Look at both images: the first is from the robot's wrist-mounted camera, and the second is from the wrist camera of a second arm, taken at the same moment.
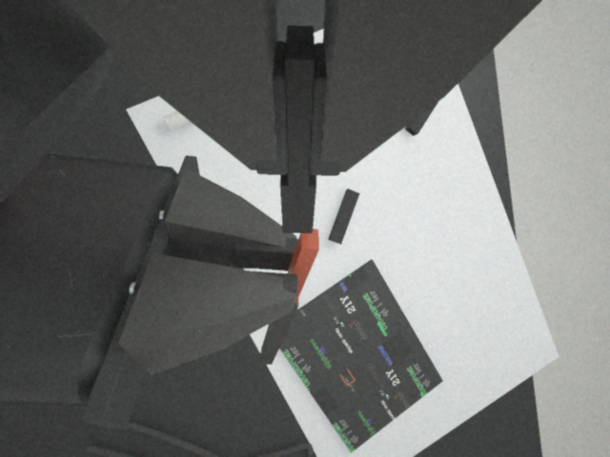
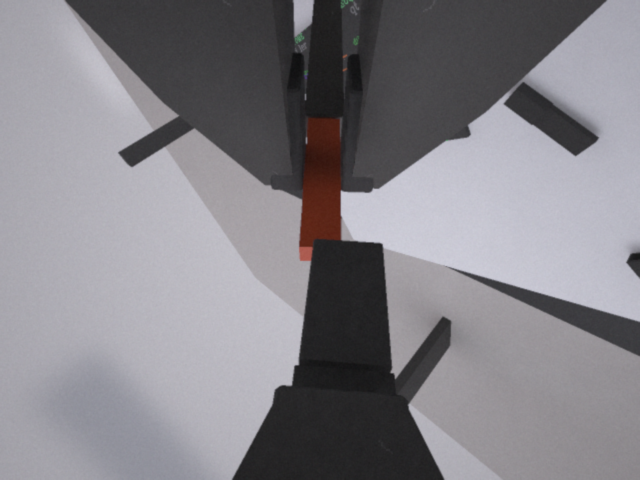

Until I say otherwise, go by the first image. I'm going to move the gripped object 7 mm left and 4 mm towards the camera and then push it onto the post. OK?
No. That move goes the wrong way. Swing the gripped object's tail end 9° right and 6° away from the camera, pivoting on its leading end. Shift the gripped object 7 mm right and 4 mm towards the camera. Then slide it straight on.
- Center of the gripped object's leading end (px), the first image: [297, 218]
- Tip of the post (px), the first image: [310, 238]
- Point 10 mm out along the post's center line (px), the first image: [316, 220]
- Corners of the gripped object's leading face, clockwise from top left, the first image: [283, 203], [312, 204], [312, 234], [282, 233]
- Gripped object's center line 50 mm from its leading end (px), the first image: [299, 88]
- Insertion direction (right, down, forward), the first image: [-0.20, 0.61, 0.77]
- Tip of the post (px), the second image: [319, 254]
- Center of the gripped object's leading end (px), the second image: [346, 257]
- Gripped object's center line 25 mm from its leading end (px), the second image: [342, 379]
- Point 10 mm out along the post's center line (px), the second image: [318, 295]
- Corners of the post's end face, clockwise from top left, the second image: [298, 246], [341, 248], [339, 262], [299, 260]
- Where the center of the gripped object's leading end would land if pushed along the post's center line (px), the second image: [346, 242]
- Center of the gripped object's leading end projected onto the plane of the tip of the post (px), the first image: [296, 224]
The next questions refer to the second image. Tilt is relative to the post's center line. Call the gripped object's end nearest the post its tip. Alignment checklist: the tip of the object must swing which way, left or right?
left
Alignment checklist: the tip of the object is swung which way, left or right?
right
